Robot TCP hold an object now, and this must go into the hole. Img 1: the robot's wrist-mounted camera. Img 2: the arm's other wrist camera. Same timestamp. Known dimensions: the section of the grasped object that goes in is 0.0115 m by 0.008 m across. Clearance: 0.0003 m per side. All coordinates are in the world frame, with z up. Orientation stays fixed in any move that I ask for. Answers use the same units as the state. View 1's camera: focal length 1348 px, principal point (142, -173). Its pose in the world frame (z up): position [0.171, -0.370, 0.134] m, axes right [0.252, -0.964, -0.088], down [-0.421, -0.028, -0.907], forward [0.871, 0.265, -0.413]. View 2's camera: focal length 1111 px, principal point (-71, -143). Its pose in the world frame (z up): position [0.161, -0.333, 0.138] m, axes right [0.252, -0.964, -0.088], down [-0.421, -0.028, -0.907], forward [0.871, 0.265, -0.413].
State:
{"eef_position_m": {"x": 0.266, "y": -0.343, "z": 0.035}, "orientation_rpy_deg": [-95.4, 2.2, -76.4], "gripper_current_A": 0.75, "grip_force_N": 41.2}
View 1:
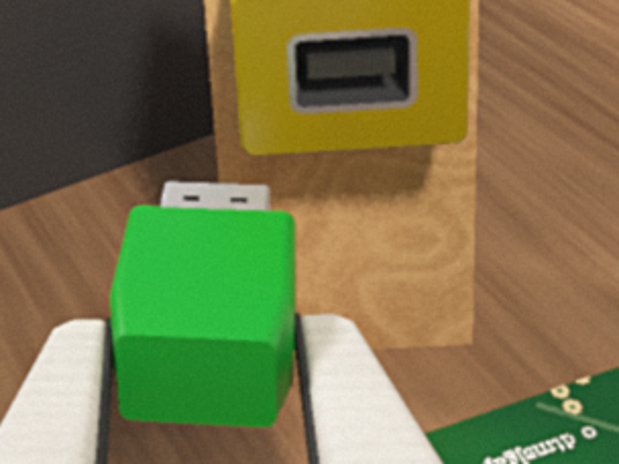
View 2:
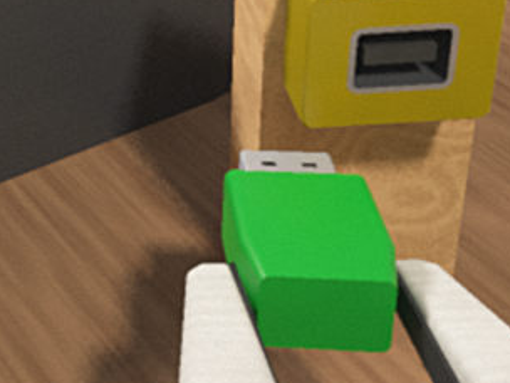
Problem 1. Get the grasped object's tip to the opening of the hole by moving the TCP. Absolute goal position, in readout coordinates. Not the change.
{"x": 0.273, "y": -0.357, "z": 0.051}
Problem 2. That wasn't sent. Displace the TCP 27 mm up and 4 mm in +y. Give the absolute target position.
{"x": 0.266, "y": -0.339, "z": 0.062}
